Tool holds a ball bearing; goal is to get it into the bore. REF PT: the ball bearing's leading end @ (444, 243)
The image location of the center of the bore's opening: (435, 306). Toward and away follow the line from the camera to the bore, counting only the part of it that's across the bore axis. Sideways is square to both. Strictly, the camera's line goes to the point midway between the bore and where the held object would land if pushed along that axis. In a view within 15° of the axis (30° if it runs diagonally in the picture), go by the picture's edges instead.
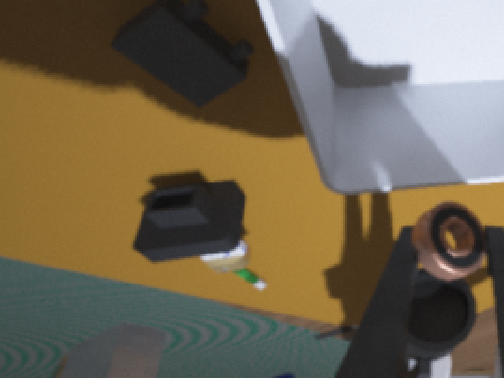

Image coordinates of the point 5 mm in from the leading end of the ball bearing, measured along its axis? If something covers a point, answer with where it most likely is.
(451, 239)
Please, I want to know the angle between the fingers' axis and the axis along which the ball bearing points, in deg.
61°
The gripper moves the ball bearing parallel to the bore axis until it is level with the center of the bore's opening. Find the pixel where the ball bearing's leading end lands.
(436, 260)
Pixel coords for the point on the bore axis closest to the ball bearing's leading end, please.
(442, 293)
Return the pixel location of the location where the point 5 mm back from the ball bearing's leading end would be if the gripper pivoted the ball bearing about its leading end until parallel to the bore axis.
(446, 238)
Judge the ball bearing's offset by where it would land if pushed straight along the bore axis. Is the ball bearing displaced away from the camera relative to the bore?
Yes
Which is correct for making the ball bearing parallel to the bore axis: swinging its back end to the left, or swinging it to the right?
Left
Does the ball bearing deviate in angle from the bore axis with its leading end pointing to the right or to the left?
Left
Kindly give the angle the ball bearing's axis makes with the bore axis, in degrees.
24°
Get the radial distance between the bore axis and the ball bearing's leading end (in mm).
19.7 mm
